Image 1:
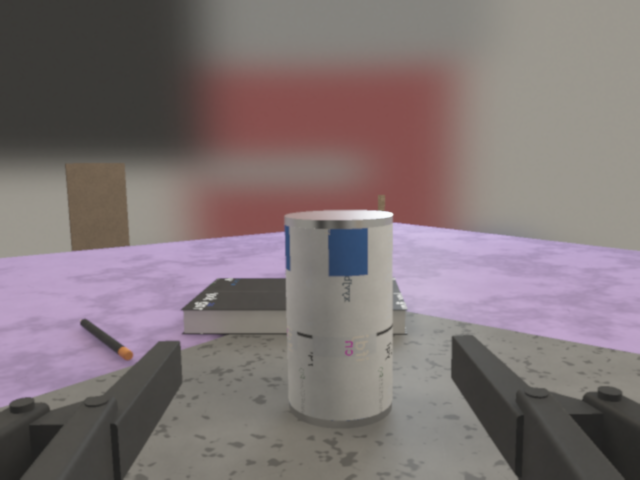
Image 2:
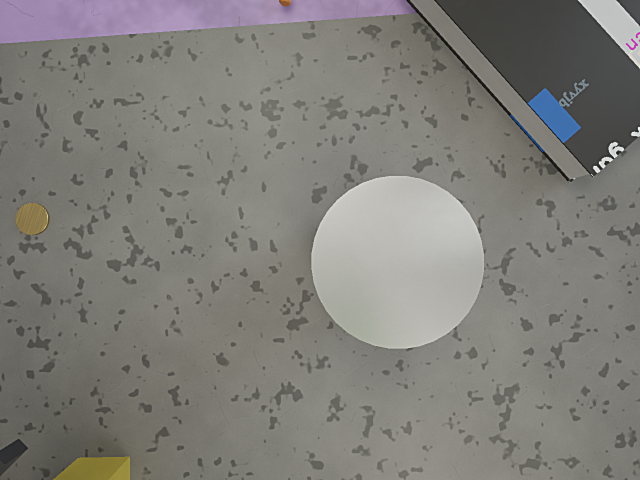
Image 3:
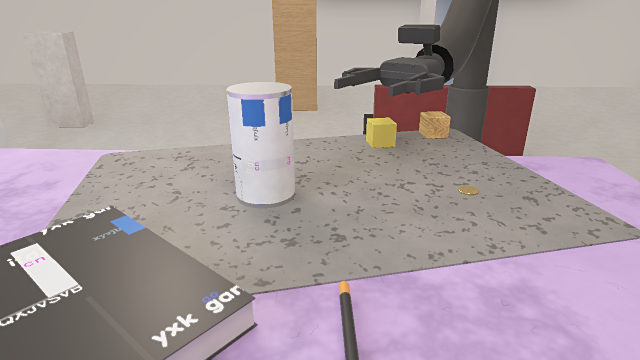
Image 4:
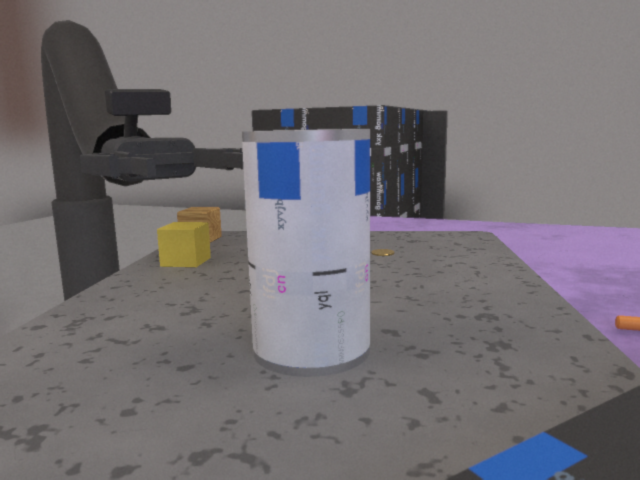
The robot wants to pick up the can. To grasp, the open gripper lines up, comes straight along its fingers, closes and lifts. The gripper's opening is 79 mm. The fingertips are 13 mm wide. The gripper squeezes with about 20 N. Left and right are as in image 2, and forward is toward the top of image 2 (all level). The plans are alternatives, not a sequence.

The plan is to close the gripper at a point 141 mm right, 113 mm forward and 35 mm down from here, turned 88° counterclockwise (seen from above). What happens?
It's held firmly, and lifts cleanly.

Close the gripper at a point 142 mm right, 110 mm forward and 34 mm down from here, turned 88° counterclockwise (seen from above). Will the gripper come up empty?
No.

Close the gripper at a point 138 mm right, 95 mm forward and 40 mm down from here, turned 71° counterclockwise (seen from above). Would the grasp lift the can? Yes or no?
No

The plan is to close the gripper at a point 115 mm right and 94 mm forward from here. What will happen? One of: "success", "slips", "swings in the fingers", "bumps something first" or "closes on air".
slips

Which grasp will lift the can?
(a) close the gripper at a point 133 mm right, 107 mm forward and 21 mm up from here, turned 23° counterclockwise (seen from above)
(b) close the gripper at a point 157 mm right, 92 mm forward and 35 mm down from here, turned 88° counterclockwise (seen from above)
(a)

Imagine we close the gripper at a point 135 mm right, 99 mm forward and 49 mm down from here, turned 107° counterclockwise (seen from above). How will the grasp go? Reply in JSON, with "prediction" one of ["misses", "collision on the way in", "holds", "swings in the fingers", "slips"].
{"prediction": "collision on the way in"}

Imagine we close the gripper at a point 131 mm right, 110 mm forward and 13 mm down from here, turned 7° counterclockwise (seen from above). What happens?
It's held firmly, and lifts cleanly.

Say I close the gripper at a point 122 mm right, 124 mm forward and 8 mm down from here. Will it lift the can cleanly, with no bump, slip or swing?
No

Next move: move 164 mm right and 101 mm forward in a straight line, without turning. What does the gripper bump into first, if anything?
The can
